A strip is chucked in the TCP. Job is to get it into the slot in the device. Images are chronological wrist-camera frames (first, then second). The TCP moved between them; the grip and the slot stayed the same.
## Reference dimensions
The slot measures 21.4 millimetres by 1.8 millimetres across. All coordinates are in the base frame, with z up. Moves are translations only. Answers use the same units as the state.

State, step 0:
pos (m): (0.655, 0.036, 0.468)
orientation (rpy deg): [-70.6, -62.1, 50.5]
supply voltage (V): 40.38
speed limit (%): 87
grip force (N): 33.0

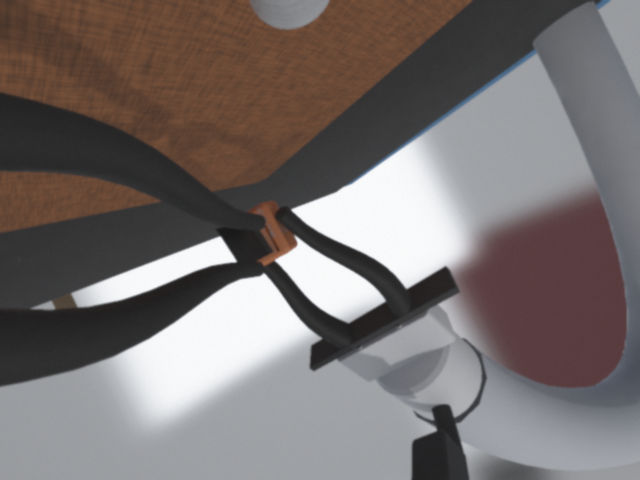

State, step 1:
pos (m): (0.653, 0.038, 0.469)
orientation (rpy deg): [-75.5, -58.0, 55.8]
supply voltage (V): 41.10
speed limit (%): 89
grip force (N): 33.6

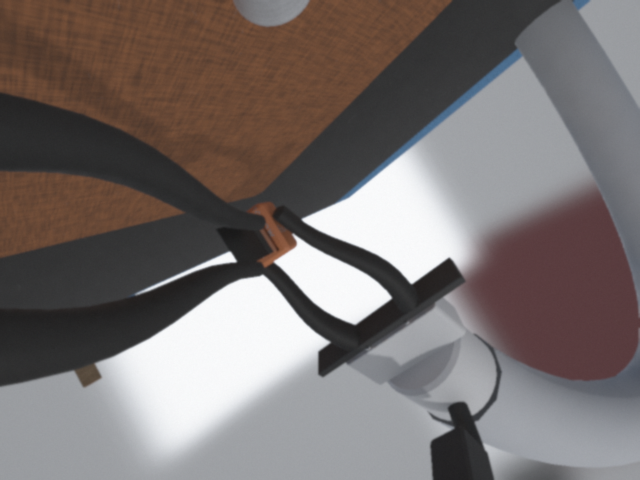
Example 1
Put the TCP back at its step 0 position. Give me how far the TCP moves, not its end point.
(0.002, -0.002, -0.001)
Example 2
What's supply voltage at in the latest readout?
41.10 V
